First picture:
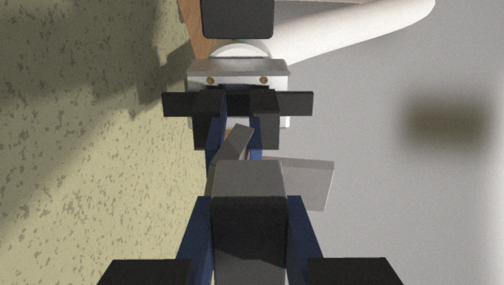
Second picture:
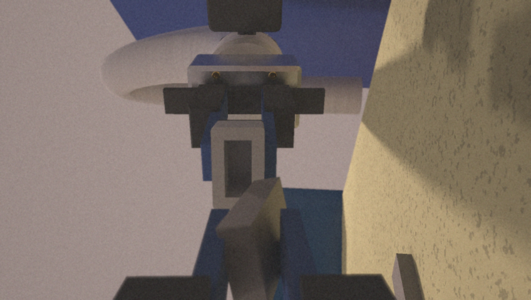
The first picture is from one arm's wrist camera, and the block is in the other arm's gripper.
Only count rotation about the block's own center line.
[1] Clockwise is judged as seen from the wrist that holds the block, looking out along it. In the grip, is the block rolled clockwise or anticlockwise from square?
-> Anticlockwise
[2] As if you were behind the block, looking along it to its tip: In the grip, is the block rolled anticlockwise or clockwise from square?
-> Anticlockwise
